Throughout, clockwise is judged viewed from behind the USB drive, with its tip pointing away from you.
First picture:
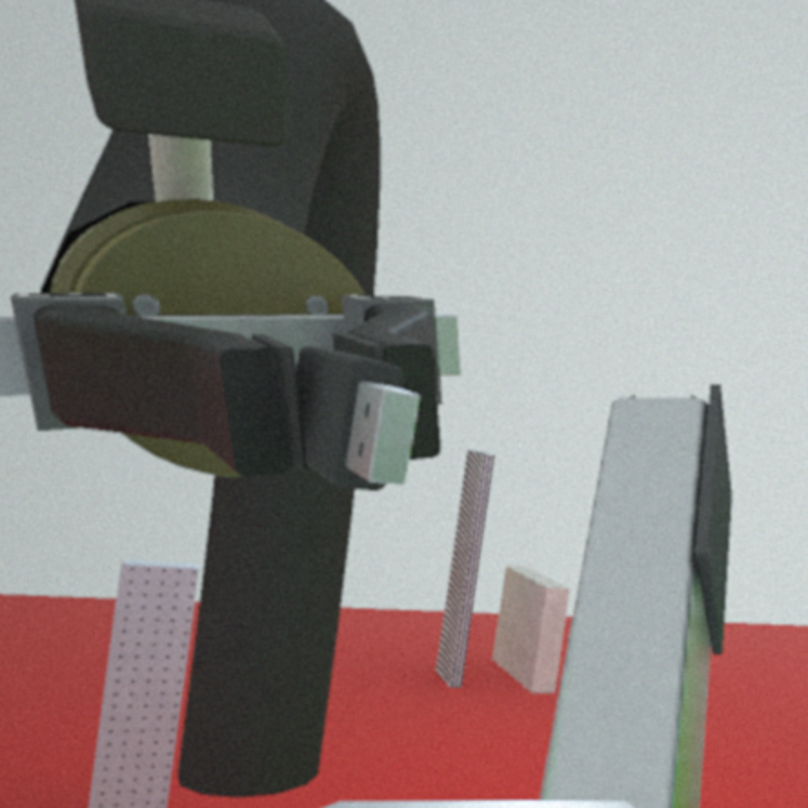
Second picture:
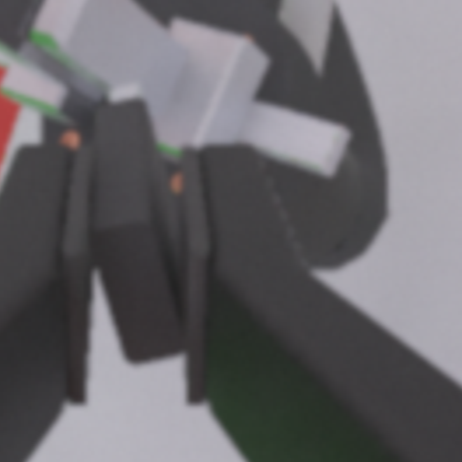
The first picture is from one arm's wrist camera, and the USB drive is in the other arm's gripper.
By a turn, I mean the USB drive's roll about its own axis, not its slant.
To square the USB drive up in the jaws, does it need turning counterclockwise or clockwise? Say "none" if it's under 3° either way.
clockwise
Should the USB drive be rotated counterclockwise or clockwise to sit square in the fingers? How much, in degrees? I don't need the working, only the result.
clockwise, 14°
